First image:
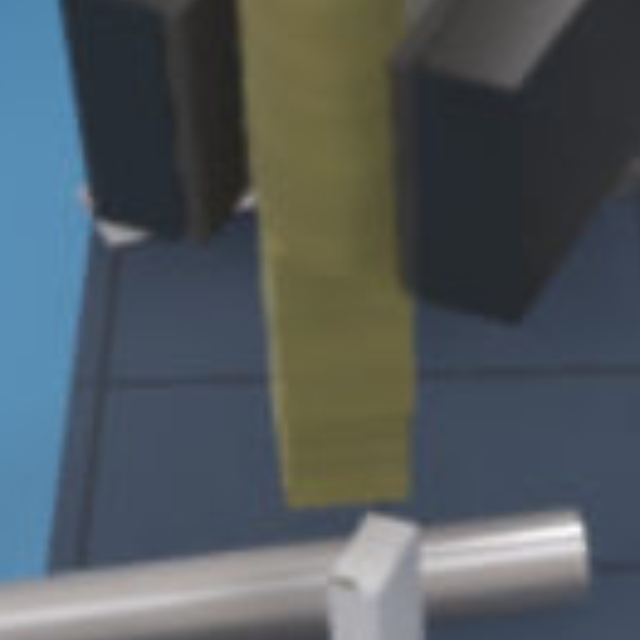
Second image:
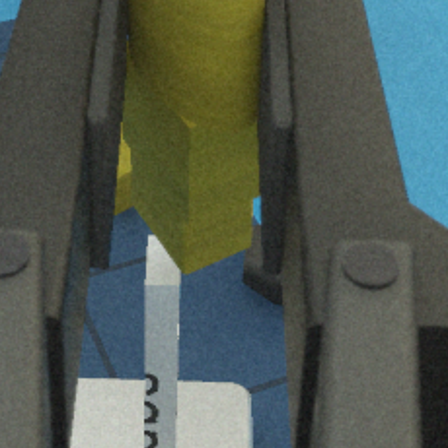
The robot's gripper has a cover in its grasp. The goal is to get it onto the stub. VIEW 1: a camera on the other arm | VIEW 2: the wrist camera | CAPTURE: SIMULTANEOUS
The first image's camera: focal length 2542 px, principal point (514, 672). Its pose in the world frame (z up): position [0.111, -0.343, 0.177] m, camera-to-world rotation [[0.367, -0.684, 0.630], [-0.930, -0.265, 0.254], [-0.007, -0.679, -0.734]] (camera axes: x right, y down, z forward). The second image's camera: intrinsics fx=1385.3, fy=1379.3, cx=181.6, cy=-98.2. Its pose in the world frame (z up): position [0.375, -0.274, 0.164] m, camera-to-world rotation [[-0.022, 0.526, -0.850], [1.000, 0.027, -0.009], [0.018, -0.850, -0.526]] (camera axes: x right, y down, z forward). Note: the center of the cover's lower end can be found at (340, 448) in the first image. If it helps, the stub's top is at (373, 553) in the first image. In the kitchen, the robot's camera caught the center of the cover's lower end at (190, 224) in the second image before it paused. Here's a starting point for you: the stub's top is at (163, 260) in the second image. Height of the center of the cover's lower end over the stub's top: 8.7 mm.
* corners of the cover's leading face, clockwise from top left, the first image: (271, 398), (390, 388), (412, 500), (287, 512)
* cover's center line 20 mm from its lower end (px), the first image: (332, 244)
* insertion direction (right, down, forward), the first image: [0.01, 0.68, 0.73]
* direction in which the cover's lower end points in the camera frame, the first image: [-0.02, 0.70, 0.71]
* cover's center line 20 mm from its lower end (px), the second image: (191, 106)
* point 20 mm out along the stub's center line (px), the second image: (165, 144)
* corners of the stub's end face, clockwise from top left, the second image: (148, 235), (181, 236), (179, 285), (145, 284)
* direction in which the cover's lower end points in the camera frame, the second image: [0.00, 0.83, 0.56]
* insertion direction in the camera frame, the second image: [-0.02, 0.85, 0.53]
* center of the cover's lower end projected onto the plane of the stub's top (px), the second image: (189, 273)
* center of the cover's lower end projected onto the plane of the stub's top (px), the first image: (346, 526)

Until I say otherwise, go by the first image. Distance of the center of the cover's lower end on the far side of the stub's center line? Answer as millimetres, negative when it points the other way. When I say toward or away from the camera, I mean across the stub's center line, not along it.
3.4

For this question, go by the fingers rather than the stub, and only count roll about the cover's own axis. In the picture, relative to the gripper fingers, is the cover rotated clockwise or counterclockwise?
It's rotated counterclockwise.

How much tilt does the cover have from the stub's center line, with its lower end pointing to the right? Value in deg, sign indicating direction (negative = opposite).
-2

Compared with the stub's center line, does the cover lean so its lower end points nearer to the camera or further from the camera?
nearer

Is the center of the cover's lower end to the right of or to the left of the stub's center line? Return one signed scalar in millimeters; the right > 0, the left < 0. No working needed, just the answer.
-2.1

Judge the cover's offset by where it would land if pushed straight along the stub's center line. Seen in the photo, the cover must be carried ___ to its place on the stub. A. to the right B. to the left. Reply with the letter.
A

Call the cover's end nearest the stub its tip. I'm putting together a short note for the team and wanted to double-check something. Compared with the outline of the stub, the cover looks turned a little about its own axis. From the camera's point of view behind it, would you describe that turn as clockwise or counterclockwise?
Counterclockwise

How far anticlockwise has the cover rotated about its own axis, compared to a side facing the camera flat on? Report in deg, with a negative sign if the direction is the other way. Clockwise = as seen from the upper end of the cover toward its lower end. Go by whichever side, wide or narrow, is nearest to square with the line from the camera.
5

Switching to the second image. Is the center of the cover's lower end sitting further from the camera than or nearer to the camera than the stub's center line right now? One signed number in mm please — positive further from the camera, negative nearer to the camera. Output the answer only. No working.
-2.2
